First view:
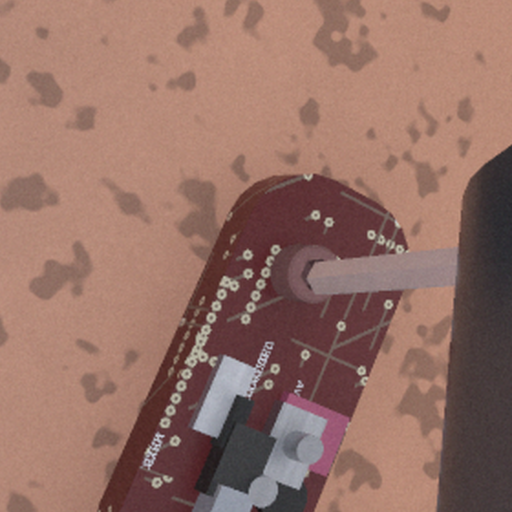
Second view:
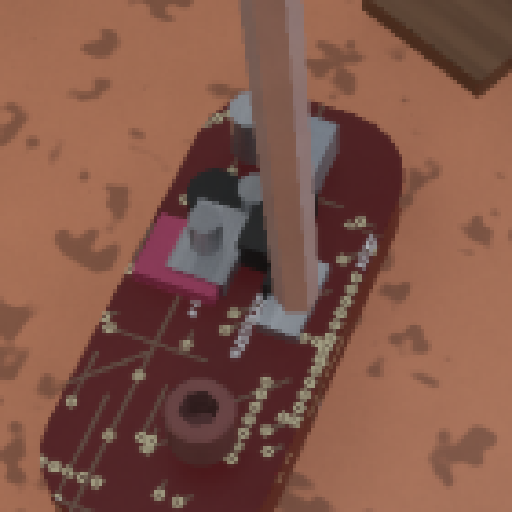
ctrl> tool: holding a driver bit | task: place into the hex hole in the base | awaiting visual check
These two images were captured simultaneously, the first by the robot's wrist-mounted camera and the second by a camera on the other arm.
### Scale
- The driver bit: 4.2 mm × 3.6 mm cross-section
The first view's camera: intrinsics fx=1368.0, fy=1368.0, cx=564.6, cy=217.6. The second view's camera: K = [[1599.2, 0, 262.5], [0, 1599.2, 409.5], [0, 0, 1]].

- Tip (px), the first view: [322, 278]
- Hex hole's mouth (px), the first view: [316, 274]
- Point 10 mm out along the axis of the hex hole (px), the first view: [351, 277]
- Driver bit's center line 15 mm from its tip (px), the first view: [391, 272]
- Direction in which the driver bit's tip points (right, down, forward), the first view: [-0.62, 0.08, 0.78]
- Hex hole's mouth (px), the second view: [199, 408]
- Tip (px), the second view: [296, 296]
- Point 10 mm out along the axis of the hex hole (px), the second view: [192, 361]
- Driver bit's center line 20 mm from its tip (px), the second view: [286, 184]
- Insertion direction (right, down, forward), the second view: [0.02, 0.46, 0.89]
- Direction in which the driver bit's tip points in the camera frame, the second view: [0.06, 0.38, 0.92]
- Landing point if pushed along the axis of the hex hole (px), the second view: [297, 409]
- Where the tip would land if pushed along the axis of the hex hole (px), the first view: [242, 270]
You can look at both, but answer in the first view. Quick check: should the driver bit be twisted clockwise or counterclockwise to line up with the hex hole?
counterclockwise
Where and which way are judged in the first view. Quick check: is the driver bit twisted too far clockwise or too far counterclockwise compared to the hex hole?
clockwise
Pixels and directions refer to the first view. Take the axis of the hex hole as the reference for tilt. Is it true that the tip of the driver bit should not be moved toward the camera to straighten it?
Yes
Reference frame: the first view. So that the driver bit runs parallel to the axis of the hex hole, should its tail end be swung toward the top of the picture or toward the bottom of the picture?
Down
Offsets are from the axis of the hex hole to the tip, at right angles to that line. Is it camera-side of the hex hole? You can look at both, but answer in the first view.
Yes.
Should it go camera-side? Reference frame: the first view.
No.
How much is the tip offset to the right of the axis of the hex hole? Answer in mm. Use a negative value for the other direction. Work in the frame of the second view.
+10
